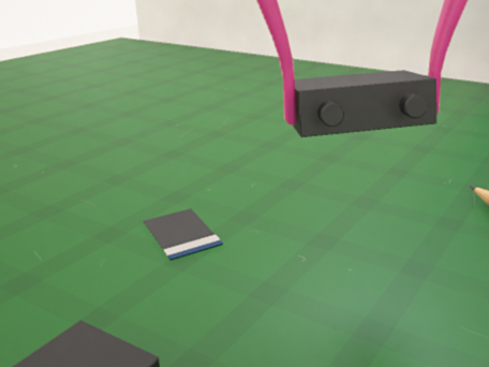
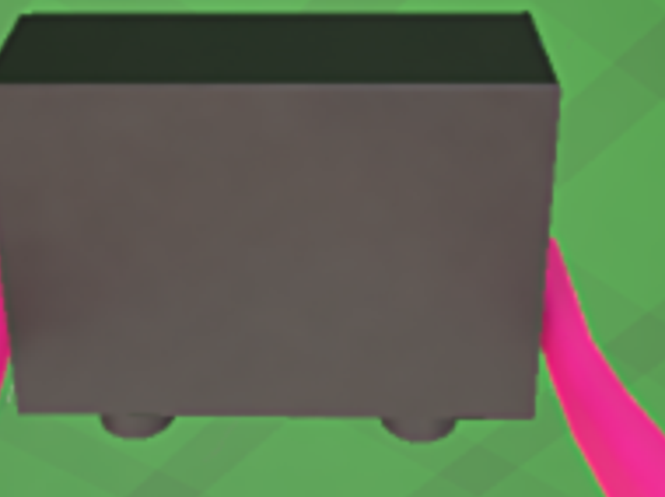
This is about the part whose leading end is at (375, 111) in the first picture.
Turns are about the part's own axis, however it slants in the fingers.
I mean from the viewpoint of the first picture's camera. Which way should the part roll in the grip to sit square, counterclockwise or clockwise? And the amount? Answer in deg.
Clockwise, 2.5 deg
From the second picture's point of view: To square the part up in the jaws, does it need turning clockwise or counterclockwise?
Counterclockwise
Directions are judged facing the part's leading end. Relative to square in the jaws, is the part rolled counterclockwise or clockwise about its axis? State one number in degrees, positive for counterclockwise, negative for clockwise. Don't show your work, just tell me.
2.5
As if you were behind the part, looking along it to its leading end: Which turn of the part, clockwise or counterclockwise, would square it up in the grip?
Counterclockwise
